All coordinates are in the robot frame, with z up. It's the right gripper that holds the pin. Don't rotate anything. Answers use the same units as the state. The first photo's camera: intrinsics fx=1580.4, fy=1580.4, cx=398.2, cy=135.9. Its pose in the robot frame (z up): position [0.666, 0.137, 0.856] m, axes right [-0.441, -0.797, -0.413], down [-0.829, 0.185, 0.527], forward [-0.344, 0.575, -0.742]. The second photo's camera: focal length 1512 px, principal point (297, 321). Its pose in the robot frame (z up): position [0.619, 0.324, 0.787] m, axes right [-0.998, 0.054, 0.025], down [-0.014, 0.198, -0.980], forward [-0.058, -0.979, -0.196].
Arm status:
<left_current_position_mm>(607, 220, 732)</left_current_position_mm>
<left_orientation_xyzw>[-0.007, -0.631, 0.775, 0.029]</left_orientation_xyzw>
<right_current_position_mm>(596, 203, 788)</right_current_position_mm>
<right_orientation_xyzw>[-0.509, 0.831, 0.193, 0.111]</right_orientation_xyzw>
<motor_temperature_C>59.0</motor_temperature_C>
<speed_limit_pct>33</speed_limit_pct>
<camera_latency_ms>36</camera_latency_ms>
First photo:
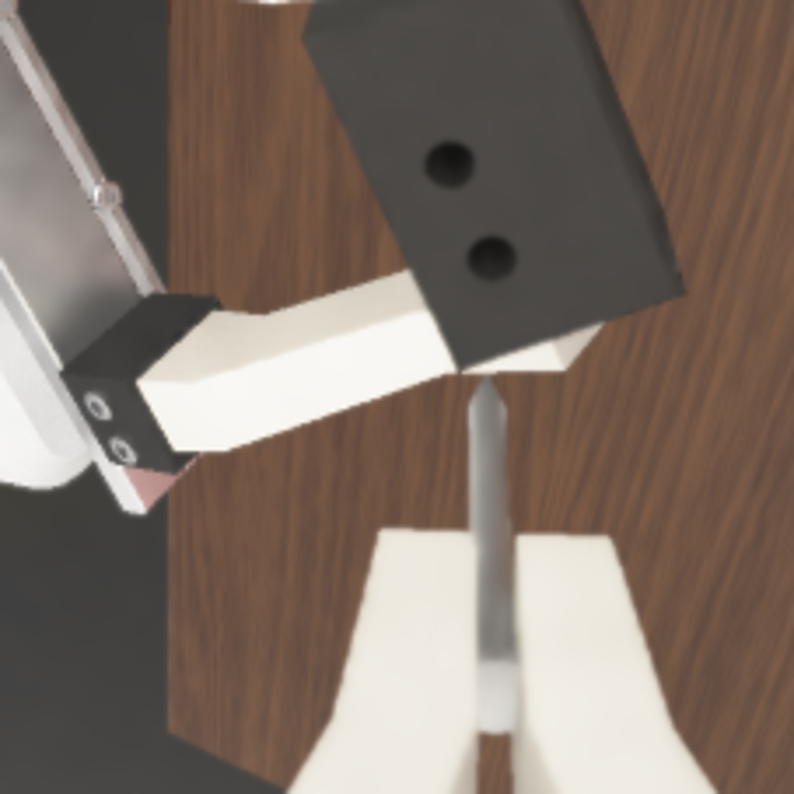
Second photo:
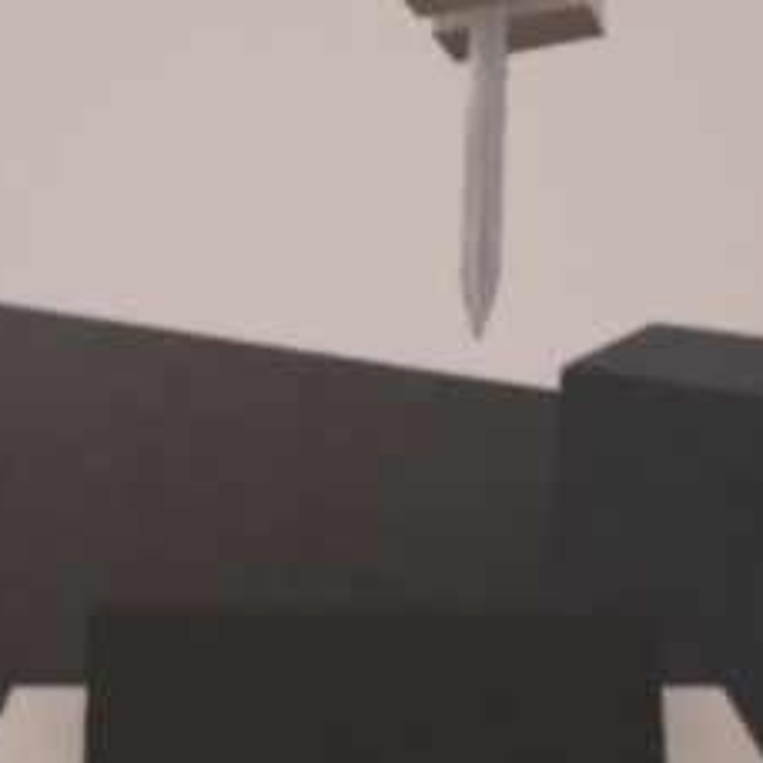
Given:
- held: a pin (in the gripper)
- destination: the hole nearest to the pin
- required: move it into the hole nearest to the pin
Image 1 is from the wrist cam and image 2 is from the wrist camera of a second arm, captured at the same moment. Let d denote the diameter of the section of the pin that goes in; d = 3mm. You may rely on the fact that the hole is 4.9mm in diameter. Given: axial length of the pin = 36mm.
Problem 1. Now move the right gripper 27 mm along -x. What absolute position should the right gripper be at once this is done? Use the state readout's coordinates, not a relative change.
(569, 203, 788)
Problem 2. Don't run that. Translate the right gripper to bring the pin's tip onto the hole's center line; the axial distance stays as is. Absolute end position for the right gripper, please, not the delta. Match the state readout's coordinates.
(596, 202, 787)
